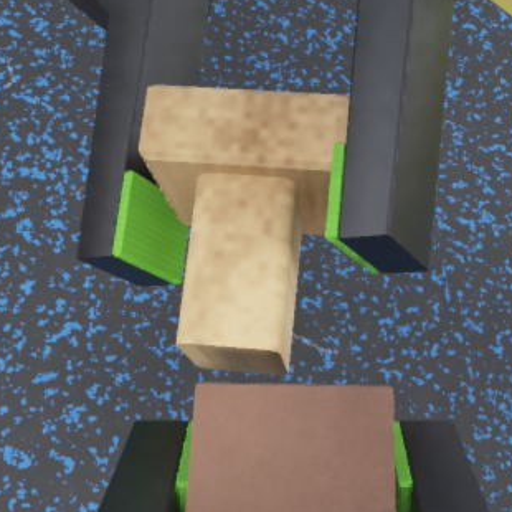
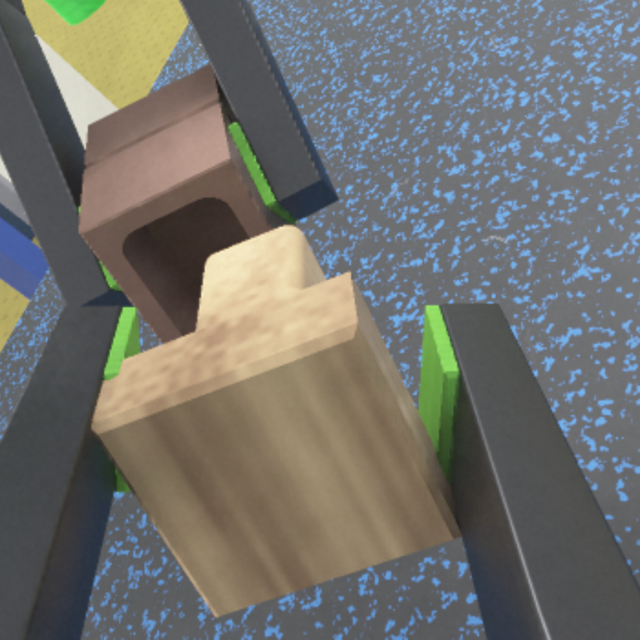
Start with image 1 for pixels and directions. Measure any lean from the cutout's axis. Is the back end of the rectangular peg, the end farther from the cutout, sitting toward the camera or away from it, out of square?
Toward the camera
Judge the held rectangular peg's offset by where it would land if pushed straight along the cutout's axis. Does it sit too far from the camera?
Yes.
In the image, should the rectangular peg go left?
No
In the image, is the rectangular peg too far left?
Yes
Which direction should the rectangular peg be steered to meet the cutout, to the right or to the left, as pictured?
It should be steered to the right.
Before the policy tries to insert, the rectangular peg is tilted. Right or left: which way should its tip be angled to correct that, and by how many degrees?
Right, 3.2 degrees
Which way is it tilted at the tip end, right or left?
left
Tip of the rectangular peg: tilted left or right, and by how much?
Left by 3.2°
